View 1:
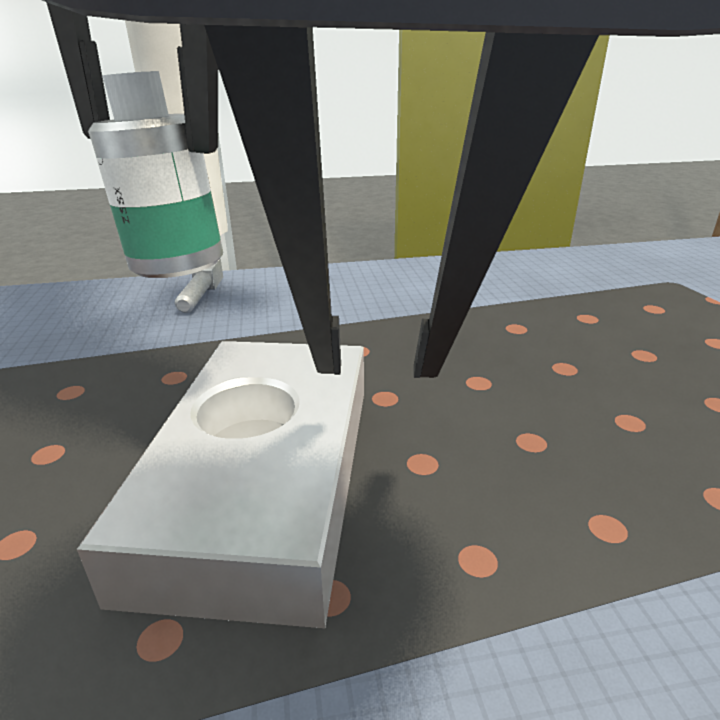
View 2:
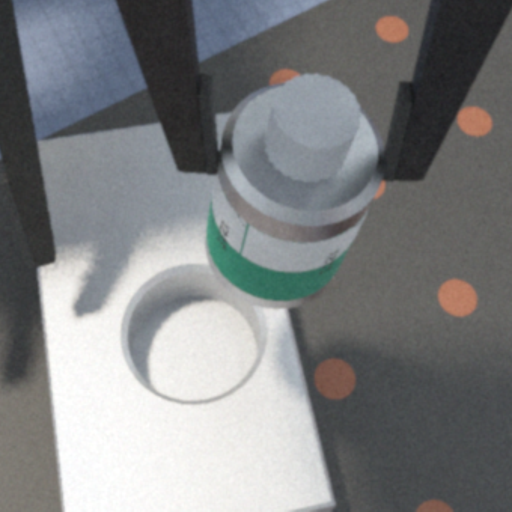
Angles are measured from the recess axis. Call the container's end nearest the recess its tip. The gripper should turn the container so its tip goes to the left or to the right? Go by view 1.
So the tip goes to the left.
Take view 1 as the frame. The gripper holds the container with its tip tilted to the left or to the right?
The tip is tilted to the right.
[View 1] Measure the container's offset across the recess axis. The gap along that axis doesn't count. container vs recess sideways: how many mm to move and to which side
15 mm, right
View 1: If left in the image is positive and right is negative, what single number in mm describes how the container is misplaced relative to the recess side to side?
+15 mm
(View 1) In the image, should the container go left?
No
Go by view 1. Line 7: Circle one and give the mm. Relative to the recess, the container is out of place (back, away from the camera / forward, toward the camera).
Back, away from the camera, 10 mm
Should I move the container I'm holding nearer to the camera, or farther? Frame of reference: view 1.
I should move it nearer.
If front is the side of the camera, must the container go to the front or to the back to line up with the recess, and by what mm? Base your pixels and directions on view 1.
To the front, 10 mm.
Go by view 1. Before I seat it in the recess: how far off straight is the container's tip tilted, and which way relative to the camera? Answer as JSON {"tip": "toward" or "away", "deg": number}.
{"tip": "toward", "deg": 2}
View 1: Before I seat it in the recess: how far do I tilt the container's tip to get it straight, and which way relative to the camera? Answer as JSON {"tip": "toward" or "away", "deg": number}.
{"tip": "away", "deg": 2}
